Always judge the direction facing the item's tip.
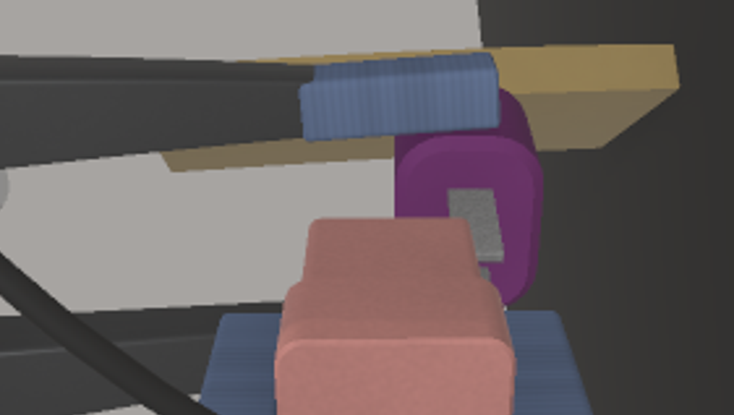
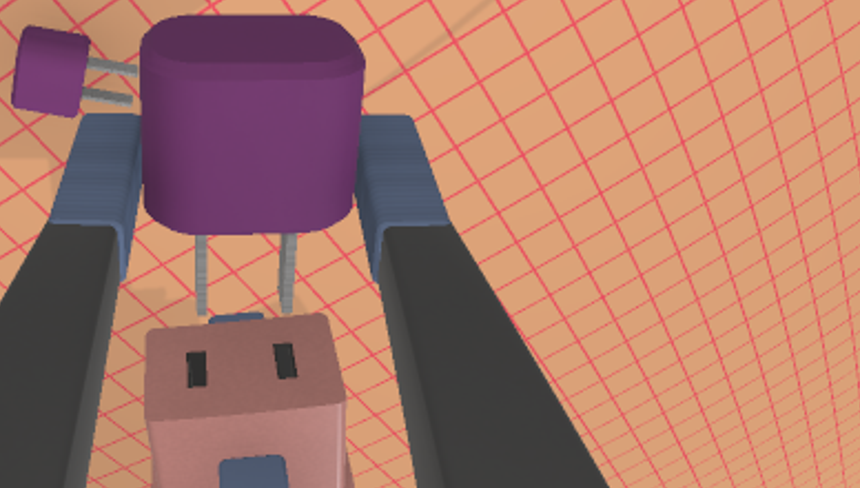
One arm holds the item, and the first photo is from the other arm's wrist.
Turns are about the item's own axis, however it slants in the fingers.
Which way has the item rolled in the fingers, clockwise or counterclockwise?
clockwise
